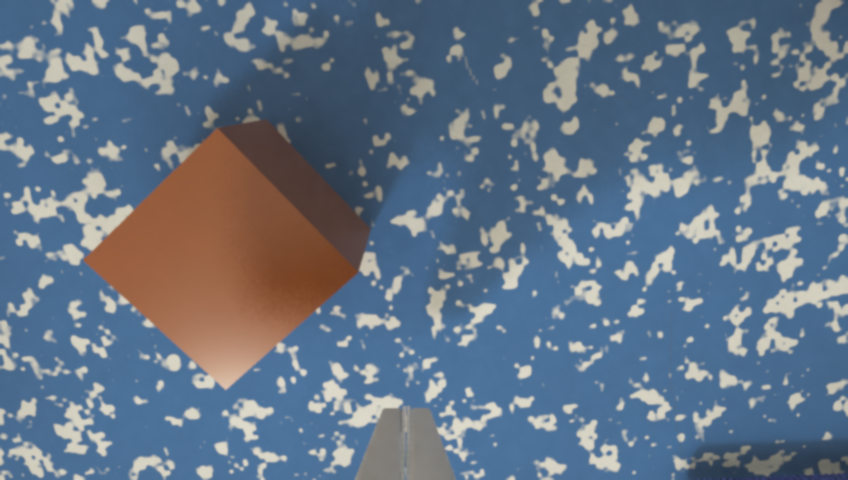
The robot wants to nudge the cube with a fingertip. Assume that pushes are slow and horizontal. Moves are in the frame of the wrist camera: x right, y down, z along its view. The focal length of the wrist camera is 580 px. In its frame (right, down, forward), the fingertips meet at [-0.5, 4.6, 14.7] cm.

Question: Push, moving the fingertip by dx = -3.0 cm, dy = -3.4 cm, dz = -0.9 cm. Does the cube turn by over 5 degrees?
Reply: No.

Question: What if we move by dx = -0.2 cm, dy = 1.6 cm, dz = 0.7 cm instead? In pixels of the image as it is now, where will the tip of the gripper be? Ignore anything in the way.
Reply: [400, 473]
